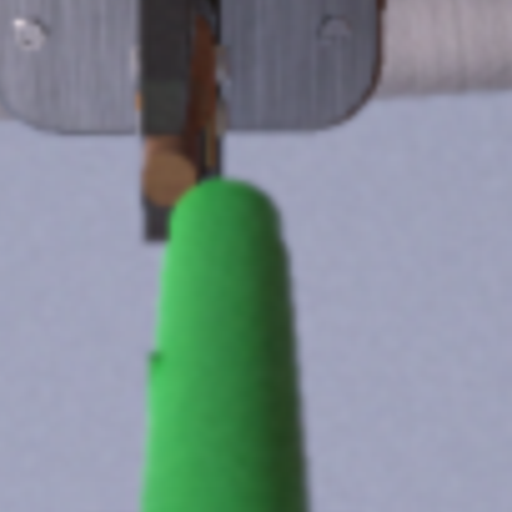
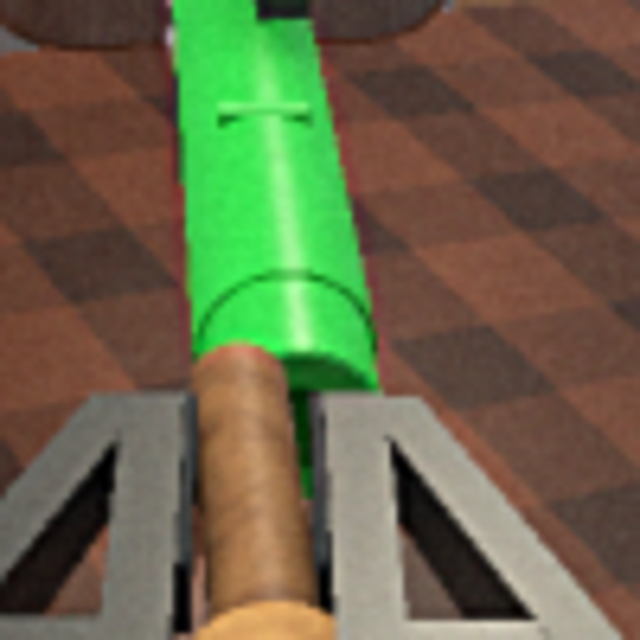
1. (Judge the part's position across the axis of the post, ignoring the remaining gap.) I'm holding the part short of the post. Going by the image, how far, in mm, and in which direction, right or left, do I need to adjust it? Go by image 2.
2.7 mm, left
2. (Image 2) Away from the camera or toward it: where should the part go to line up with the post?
Toward it
